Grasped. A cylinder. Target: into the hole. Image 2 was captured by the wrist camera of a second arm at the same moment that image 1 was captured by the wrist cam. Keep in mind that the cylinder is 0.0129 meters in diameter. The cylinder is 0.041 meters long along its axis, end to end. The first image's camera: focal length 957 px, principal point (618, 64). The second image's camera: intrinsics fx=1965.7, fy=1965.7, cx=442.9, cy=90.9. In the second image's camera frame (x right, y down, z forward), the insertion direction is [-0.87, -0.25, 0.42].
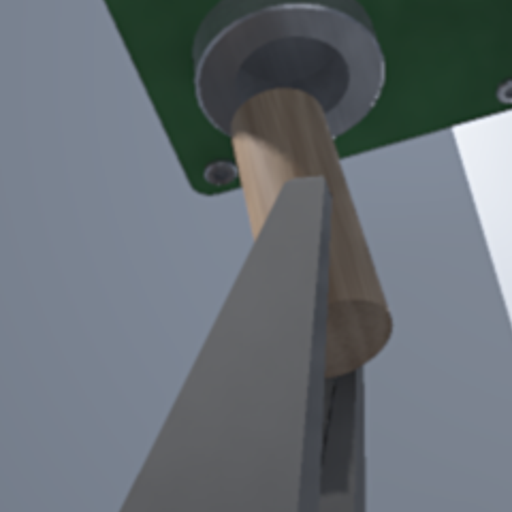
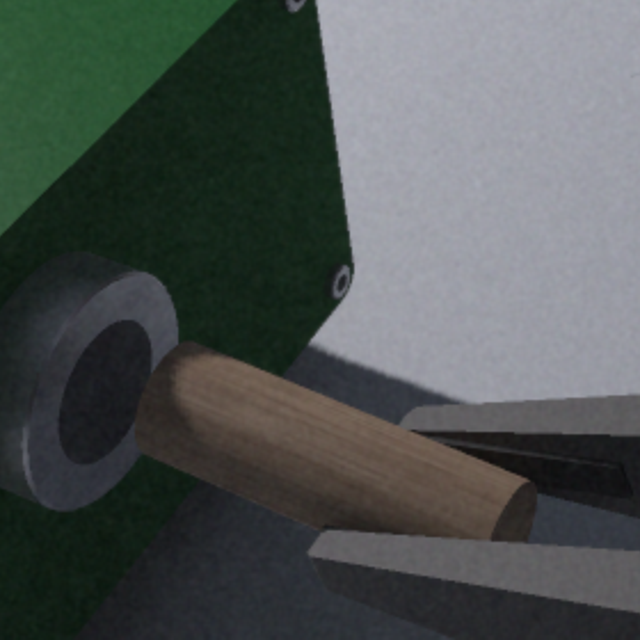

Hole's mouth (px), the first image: (293, 81)
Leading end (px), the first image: (278, 124)
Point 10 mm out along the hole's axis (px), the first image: (302, 122)
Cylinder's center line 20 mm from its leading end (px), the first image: (303, 217)
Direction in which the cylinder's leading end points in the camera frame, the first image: [-0.42, -0.56, 0.72]
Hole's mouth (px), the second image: (106, 392)
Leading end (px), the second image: (170, 398)
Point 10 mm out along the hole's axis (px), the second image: (180, 421)
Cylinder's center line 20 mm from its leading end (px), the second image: (329, 465)
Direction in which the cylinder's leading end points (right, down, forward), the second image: [-0.88, -0.29, 0.38]
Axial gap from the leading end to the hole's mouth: 9 mm
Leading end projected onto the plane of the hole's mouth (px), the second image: (101, 371)
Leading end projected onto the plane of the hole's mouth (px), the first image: (271, 87)
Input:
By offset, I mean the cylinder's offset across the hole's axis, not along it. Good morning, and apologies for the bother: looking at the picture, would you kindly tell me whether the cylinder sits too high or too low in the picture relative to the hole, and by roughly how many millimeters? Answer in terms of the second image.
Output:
Too high, by 2 mm
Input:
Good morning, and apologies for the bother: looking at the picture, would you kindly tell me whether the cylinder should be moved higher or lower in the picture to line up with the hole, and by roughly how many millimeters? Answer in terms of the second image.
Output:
Lower, by 2 mm
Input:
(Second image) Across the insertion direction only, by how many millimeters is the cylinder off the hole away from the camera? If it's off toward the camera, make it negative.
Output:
-3 mm
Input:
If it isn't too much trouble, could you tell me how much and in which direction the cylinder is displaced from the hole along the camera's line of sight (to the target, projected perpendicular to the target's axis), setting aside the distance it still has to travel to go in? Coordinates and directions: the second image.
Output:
3 mm toward the camera
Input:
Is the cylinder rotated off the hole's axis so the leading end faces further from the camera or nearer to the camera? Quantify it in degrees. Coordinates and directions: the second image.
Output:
Nearer, 2.6 degrees
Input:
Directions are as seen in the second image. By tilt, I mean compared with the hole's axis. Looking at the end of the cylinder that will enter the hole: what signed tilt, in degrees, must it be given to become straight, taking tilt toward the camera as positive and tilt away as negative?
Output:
-2.6°
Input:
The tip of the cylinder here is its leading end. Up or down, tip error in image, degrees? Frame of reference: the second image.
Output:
Up 1.7°
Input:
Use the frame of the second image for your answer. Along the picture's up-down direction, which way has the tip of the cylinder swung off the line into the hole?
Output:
Upward
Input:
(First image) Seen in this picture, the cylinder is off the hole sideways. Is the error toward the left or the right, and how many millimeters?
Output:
Toward the left, 3 mm
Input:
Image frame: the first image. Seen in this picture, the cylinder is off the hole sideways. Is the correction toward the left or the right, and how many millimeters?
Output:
Toward the right, 3 mm
